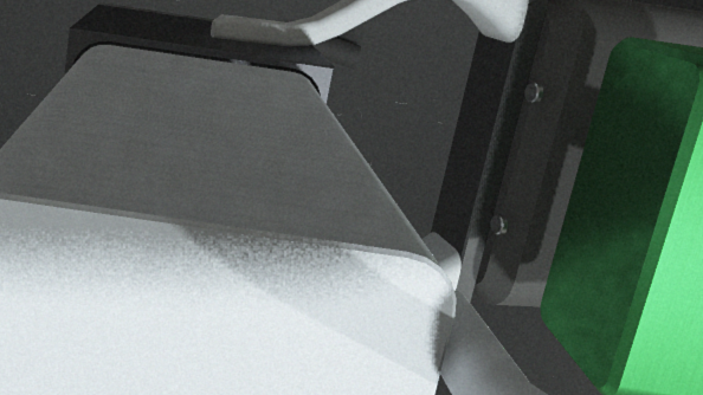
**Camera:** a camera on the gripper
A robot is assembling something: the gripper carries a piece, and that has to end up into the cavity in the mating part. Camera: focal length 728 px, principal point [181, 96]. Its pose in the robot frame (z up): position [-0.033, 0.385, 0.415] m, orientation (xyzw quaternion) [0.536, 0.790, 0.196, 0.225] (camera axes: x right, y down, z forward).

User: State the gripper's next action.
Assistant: It's lined up and straight, so guide it straight in.
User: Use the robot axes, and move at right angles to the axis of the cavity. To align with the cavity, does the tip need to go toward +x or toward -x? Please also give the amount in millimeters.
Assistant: +x, 1 mm
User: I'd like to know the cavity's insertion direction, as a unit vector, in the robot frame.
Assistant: [0.37, 0.00, -0.93]
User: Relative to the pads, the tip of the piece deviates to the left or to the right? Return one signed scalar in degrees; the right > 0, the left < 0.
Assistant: 1
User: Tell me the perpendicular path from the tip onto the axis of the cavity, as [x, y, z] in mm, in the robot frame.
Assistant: [0.6, 0.2, 0.2]
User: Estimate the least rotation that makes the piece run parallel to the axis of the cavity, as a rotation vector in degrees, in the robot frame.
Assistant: [0, 0, 0]
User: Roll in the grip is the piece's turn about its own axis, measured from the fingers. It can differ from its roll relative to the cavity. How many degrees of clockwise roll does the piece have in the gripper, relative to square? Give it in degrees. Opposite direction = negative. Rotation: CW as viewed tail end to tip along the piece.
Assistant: 8
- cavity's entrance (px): [188, 137]
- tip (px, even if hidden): [189, 134]
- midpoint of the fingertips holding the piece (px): [183, 303]
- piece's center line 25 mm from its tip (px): [187, 174]
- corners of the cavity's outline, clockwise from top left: [75, 36], [326, 73], [295, 232], [57, 198]
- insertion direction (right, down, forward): [0.01, -0.23, 0.97]
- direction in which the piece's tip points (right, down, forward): [0.02, -0.23, 0.97]
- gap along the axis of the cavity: 0 mm
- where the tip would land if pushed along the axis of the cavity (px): [189, 134]
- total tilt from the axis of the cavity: 1 degree
